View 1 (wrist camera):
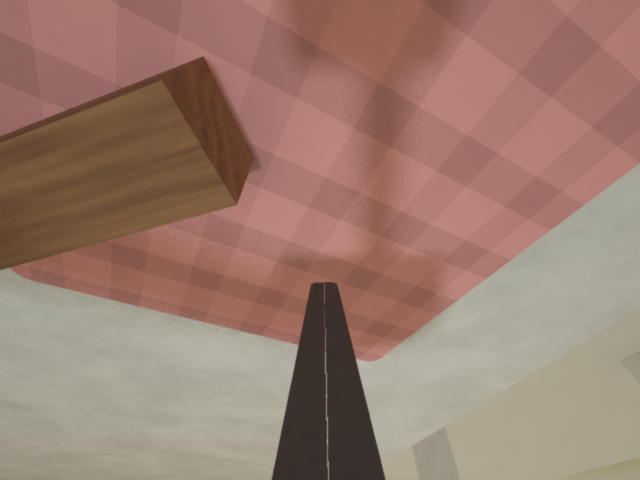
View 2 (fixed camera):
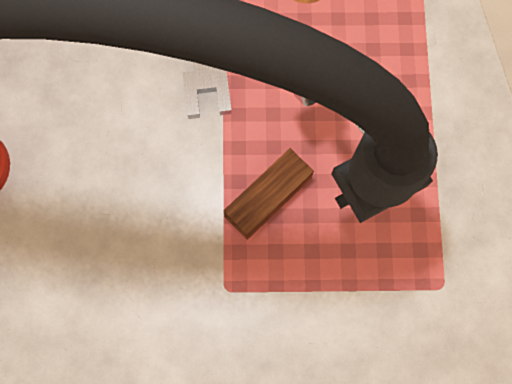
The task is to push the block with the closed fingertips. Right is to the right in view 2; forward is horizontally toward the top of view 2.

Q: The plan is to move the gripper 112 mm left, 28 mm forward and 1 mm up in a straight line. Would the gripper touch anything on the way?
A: Yes
